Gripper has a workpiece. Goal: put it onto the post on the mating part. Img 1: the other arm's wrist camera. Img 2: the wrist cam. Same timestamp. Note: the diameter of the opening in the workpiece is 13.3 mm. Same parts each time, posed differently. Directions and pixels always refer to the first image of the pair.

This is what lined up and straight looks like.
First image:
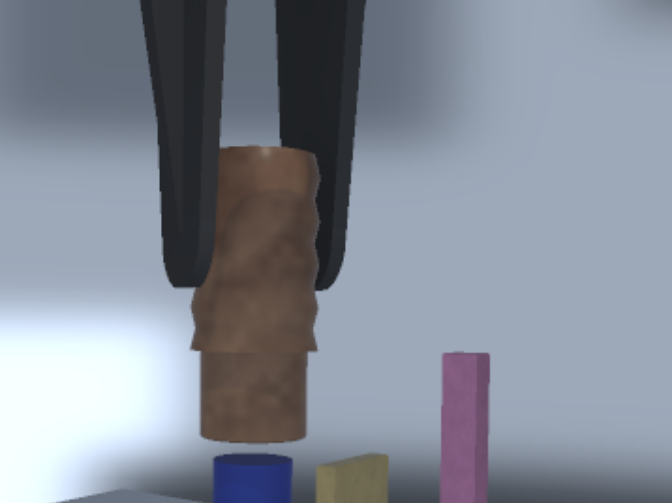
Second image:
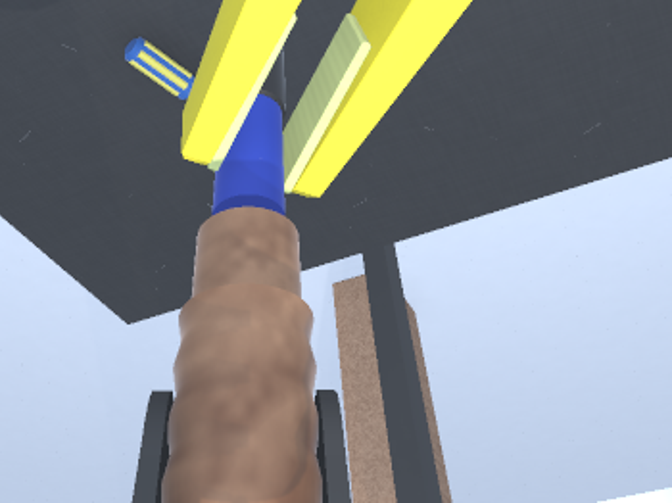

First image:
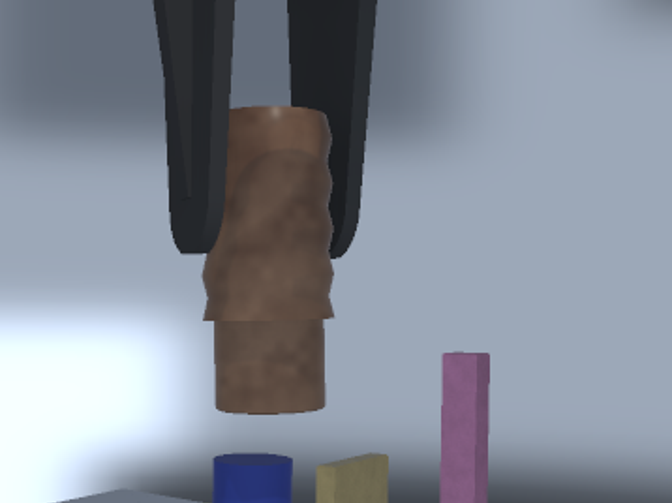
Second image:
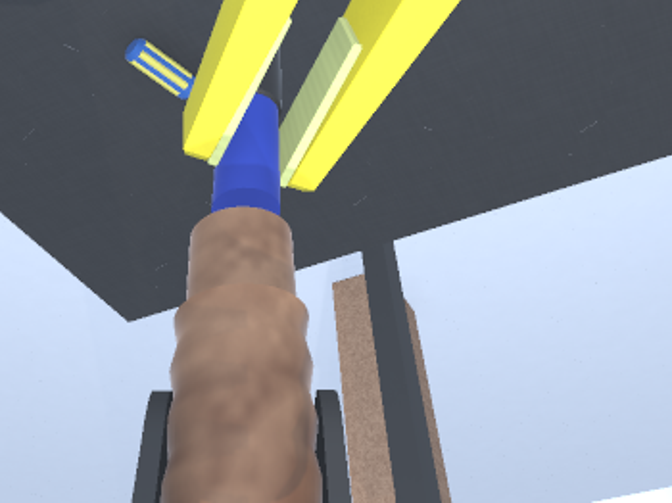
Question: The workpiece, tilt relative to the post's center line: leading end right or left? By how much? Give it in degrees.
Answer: right, 1.8°

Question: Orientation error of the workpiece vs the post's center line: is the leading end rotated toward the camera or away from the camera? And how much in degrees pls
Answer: away, 0.8°

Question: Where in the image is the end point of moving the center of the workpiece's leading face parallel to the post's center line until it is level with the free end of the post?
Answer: (269, 463)

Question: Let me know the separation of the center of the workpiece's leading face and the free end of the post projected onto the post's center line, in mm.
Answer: 8.5 mm

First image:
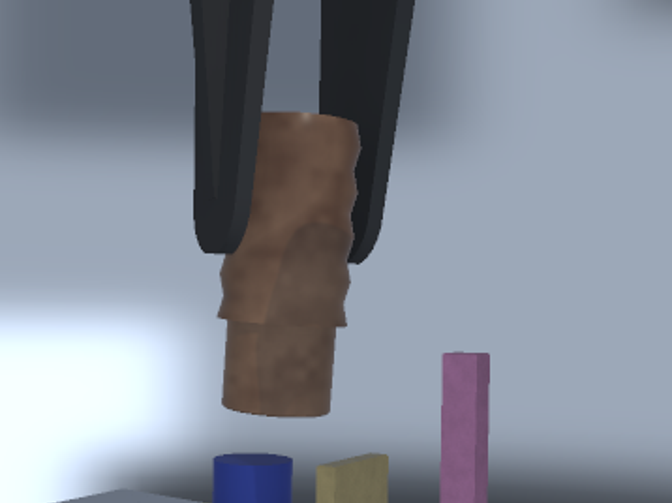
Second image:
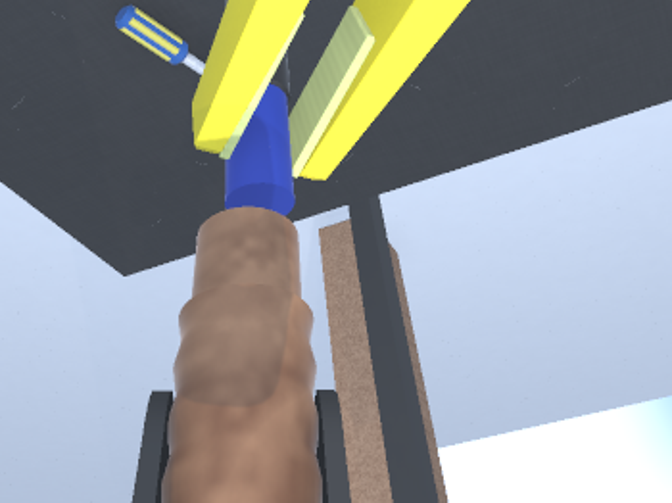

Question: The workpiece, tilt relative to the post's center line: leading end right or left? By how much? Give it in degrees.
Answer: left, 3.3°

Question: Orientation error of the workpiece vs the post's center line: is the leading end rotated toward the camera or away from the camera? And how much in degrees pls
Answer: away, 2.6°

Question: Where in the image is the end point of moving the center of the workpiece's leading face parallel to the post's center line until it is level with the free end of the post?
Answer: (275, 461)

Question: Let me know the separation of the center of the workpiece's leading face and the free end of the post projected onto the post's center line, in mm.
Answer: 8.2 mm

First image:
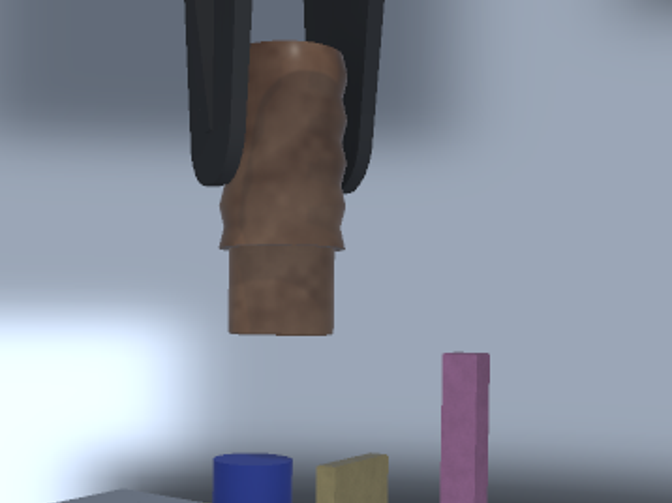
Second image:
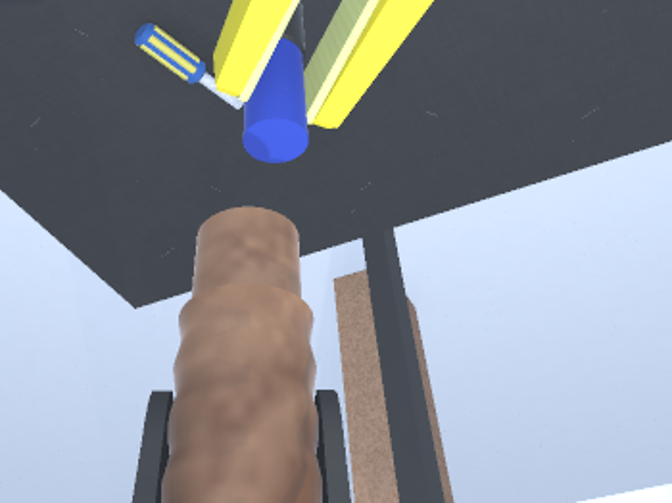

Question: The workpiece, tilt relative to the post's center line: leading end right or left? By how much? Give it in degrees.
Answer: 0.0°

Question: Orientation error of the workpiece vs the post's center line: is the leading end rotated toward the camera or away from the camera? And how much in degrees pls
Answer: 0.0°

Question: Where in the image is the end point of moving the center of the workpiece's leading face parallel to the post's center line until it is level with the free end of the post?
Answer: (279, 457)

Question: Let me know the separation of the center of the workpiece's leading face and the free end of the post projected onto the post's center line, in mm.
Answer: 19.6 mm

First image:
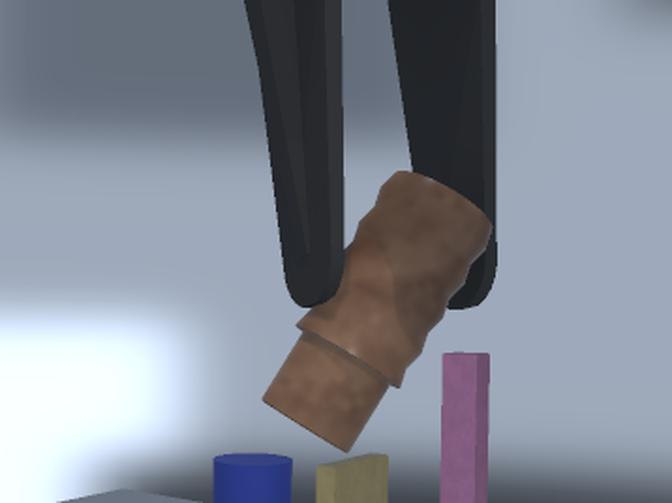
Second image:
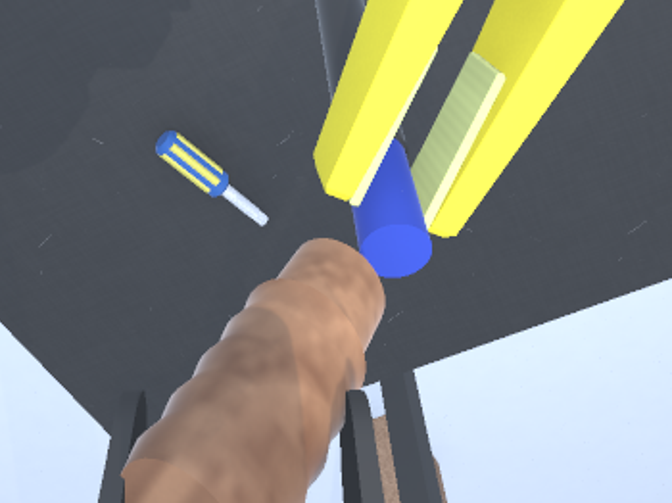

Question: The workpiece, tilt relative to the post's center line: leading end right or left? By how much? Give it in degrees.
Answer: left, 31.0°

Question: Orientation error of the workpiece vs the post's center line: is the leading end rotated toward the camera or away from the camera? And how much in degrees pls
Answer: toward, 4.8°

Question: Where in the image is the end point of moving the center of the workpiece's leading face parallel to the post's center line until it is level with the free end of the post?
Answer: (303, 453)

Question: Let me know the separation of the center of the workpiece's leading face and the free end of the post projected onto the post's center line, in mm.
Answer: 4.4 mm
